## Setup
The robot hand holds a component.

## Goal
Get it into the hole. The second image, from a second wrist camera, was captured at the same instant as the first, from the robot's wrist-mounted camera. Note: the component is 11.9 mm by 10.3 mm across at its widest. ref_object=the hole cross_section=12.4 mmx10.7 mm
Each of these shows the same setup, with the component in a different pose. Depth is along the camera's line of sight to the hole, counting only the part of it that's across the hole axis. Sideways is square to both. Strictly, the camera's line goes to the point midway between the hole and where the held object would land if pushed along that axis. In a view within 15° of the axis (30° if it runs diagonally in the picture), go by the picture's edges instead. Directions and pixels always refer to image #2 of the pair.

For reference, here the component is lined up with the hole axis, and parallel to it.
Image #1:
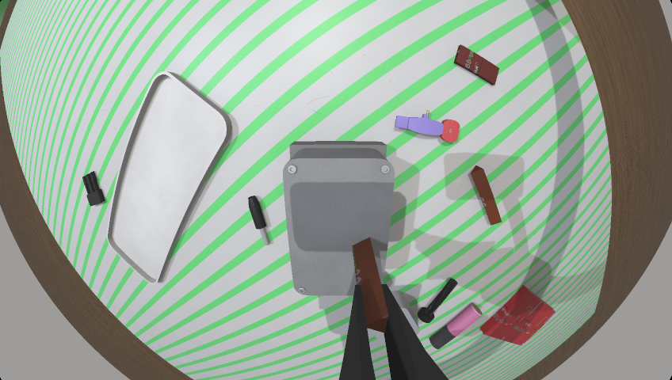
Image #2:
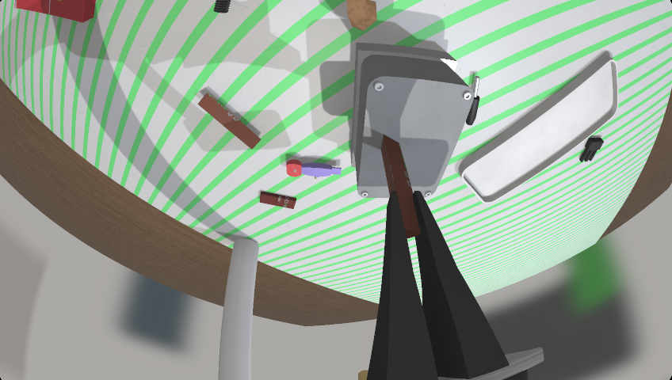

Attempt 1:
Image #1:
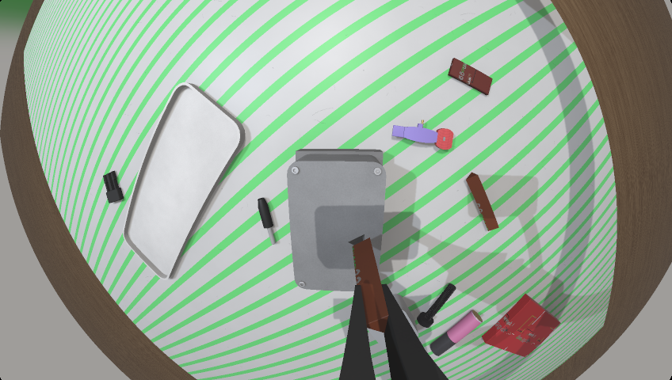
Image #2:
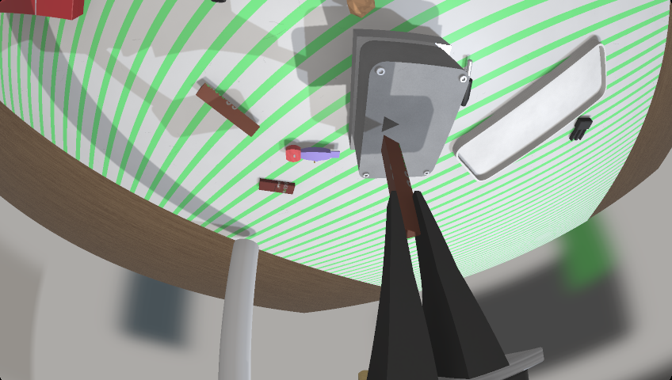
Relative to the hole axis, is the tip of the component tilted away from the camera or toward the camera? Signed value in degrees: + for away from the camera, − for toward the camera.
5
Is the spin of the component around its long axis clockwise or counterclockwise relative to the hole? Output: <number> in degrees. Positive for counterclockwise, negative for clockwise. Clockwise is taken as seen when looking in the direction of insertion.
0
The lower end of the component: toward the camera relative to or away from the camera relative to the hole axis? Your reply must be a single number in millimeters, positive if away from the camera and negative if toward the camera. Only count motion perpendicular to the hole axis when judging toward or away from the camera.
3
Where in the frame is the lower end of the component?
(387, 142)
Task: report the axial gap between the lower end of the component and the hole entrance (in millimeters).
12 mm

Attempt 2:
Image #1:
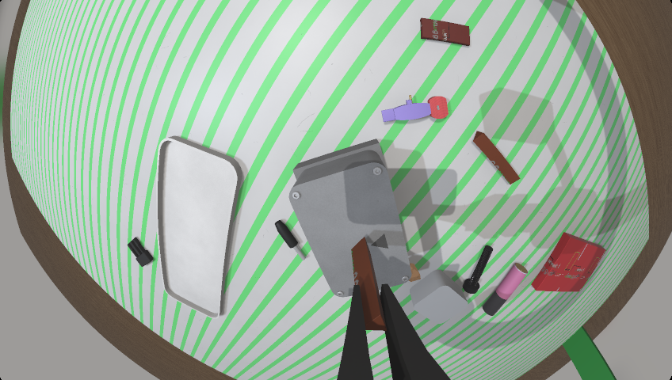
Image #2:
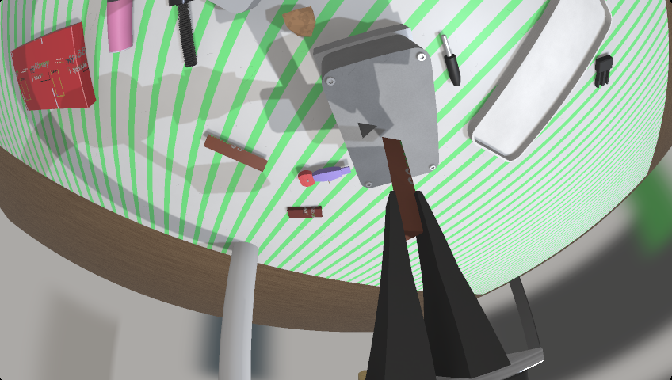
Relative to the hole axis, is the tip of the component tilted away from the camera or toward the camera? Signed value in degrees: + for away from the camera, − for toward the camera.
-1
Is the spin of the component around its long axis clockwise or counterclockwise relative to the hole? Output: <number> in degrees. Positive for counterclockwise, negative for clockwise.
1
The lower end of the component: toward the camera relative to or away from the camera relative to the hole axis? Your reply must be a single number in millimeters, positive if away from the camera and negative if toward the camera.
8
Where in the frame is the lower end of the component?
(389, 142)
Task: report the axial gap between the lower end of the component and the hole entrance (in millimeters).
9 mm
